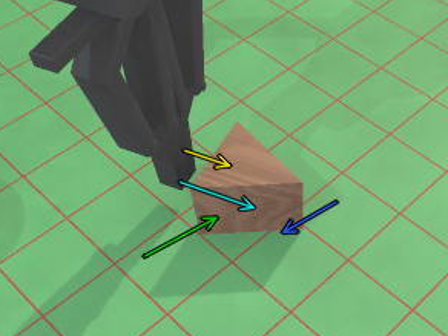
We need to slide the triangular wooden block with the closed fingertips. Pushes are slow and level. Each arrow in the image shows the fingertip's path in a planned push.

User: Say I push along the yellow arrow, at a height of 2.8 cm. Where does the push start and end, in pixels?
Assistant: From (184, 150) to (229, 165)

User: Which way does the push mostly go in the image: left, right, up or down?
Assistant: right

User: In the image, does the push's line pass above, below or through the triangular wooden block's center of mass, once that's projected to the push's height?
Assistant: Through it

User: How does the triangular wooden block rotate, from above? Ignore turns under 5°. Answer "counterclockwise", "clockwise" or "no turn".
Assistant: no turn
